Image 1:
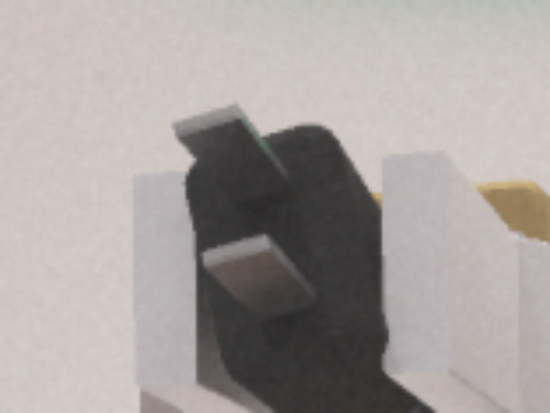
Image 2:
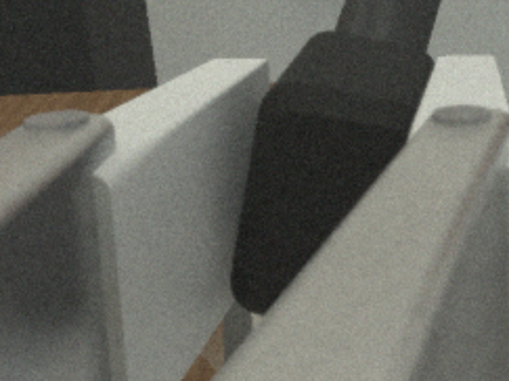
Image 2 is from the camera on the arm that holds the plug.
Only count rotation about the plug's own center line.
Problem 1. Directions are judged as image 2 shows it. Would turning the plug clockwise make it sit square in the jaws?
No
